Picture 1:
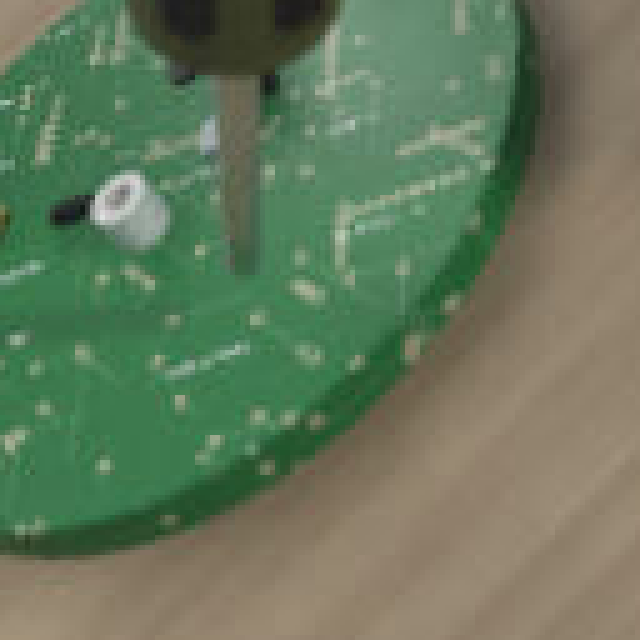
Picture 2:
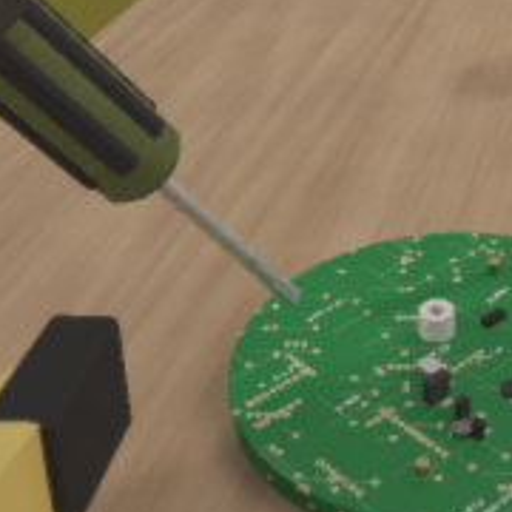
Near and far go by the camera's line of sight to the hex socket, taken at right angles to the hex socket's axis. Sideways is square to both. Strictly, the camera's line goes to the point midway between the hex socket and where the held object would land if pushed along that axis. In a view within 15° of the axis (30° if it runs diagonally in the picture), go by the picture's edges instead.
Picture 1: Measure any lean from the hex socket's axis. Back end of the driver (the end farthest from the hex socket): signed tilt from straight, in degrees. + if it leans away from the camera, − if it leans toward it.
-30°

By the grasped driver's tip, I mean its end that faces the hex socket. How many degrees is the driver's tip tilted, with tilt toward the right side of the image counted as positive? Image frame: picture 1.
-18°

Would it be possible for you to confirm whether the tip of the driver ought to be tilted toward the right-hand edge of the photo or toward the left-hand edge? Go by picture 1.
It ought to be tilted toward the right-hand edge.

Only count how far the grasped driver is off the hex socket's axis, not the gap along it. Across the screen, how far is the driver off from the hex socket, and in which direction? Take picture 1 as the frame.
6.4 mm to the right

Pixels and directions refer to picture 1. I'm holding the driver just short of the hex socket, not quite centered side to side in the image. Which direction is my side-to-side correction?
Leftward.

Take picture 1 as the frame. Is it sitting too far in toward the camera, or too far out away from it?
Too far in toward the camera

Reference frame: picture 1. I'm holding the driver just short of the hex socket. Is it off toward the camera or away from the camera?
It's off toward the camera.
